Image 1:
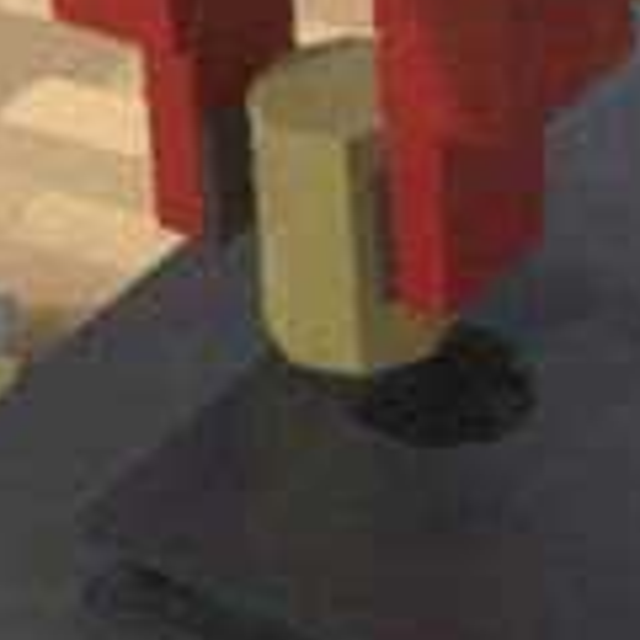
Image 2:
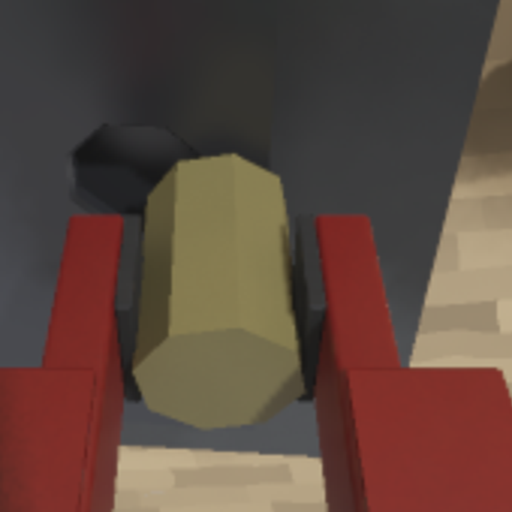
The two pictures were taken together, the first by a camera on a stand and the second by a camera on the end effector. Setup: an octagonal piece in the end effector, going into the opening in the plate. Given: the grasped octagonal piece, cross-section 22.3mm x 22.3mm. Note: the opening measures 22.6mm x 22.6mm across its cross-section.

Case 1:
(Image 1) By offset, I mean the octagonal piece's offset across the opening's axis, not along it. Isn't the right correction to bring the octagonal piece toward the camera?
Yes
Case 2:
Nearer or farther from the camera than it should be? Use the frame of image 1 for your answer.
farther
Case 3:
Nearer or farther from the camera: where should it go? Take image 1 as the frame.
nearer
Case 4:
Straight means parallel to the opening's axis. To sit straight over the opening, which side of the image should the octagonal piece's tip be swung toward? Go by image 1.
Left
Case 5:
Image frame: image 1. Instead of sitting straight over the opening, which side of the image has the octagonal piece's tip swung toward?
Right
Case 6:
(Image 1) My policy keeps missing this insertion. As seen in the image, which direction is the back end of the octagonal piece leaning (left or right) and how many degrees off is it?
Left, 3 degrees
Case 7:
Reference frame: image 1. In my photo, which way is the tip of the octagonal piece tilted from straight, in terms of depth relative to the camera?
Toward the camera
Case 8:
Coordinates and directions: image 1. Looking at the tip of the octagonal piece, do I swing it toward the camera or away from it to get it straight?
Away
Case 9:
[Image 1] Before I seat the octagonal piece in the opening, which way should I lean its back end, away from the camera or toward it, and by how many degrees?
Toward the camera, by 2 degrees.
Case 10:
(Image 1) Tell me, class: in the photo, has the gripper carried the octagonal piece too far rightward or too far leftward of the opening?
It has carried it too far leftward.
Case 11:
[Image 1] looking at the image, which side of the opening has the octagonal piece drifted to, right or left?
left
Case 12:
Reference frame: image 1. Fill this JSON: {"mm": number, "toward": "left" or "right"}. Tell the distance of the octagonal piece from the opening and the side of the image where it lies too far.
{"mm": 10.1, "toward": "left"}
